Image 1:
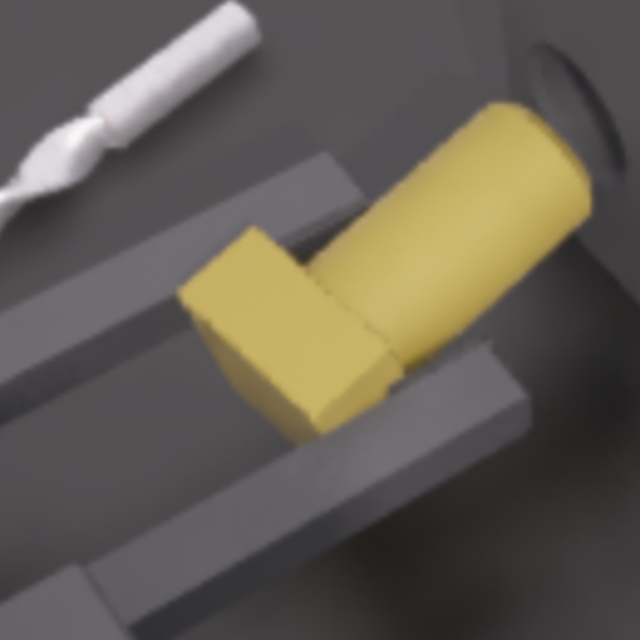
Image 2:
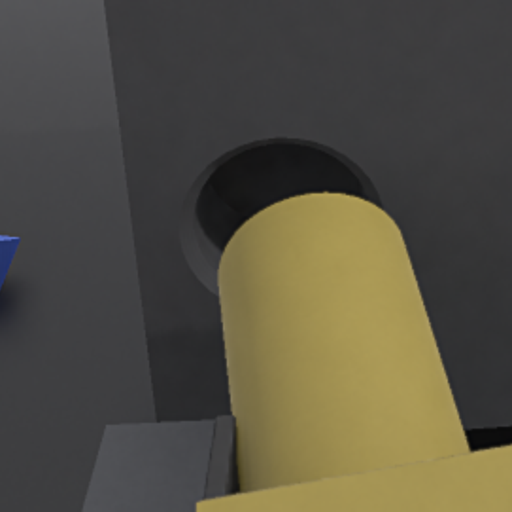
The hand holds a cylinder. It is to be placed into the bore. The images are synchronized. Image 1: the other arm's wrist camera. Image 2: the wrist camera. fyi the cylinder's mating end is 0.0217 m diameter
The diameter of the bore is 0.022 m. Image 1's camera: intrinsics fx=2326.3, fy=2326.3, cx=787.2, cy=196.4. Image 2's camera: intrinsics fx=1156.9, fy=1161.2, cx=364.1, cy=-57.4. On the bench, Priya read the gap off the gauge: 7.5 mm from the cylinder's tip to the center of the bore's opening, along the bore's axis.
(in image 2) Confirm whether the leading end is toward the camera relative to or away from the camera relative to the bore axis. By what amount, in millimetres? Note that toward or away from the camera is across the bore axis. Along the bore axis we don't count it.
1 mm toward

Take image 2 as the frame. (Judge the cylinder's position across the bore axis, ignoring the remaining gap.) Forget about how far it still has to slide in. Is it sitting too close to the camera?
Yes

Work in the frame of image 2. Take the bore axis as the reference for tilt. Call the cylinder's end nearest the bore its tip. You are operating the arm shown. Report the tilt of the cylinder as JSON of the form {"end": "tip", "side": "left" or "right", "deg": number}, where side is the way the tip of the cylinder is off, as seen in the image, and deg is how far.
{"end": "tip", "side": "left", "deg": 7.4}

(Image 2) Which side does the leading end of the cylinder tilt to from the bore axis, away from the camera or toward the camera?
Toward

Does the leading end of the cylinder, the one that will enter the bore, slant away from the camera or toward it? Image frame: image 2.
toward
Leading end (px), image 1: (549, 151)
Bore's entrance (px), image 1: (576, 116)
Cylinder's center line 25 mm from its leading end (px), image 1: (424, 262)
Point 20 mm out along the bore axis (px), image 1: (466, 182)
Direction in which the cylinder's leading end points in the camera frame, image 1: [0.68, -0.65, 0.34]
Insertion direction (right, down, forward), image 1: [0.77, -0.50, 0.41]
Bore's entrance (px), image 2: (282, 228)
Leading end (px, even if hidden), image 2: (310, 256)
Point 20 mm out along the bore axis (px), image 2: (281, 336)
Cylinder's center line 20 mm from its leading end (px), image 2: (339, 392)
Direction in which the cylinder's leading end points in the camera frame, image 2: [-0.19, -0.45, 0.87]
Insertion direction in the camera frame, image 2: [-0.06, -0.34, 0.94]
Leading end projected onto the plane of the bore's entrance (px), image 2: (309, 220)
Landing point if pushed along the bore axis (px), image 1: (589, 126)

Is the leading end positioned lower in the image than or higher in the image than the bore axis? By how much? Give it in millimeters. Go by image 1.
2 mm lower
